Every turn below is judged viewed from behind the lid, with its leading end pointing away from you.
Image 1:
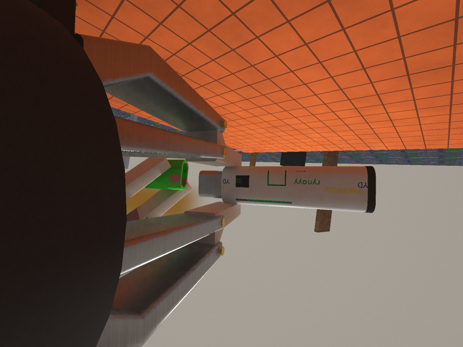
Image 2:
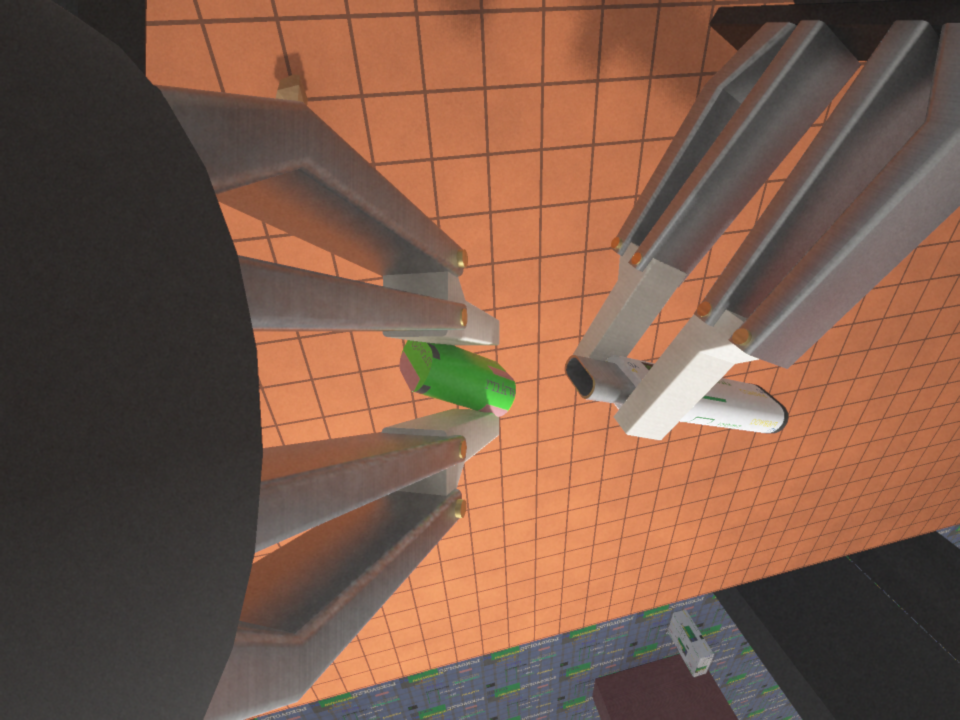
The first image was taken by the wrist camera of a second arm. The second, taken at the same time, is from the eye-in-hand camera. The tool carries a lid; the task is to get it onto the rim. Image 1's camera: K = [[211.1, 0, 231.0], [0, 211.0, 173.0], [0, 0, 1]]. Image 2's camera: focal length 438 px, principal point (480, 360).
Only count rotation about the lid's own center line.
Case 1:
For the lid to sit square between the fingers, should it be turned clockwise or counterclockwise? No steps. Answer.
Counterclockwise
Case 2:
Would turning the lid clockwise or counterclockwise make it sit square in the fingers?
Counterclockwise
